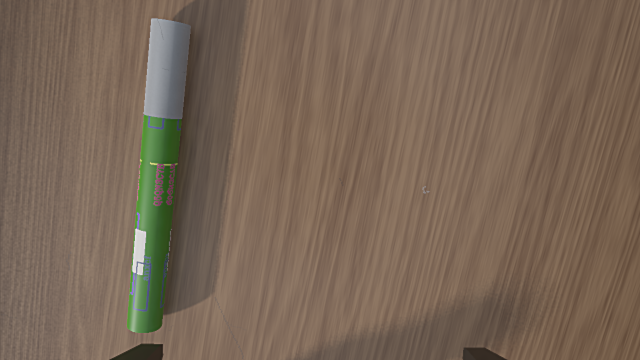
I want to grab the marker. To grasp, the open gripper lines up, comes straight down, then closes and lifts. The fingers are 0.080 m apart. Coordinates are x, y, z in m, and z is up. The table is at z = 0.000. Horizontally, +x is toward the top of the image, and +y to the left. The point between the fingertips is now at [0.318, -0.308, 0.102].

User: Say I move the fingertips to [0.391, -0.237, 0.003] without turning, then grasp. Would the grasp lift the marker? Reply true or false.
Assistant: true

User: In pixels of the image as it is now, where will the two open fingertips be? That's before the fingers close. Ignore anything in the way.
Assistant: [65, 79] and [245, 82]

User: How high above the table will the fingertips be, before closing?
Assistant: 0.003 m
